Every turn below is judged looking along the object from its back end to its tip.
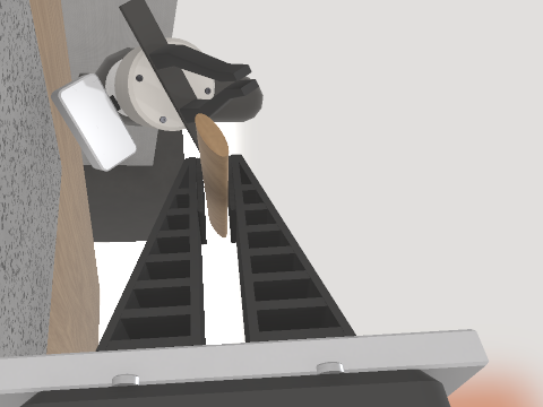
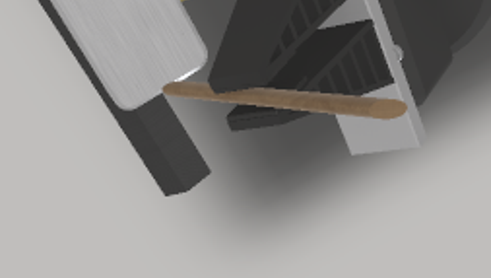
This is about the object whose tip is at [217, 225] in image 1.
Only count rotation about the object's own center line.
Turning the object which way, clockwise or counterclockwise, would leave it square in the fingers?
Clockwise
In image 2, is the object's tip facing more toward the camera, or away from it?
Toward
